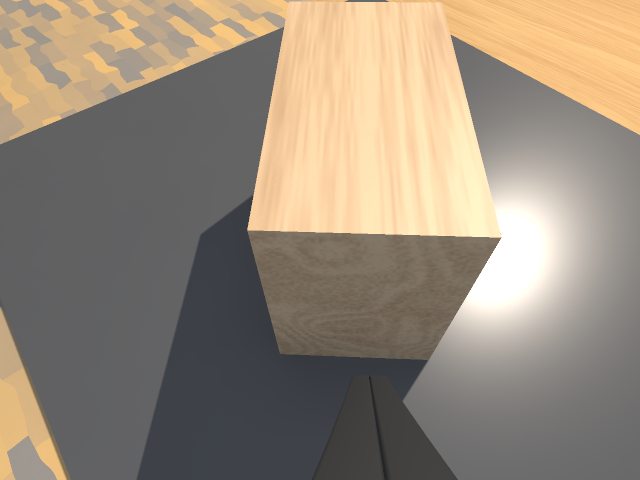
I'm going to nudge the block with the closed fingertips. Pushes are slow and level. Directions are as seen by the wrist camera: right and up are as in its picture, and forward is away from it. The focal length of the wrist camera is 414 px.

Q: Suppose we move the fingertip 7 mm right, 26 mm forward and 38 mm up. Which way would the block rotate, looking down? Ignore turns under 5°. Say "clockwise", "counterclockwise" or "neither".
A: neither
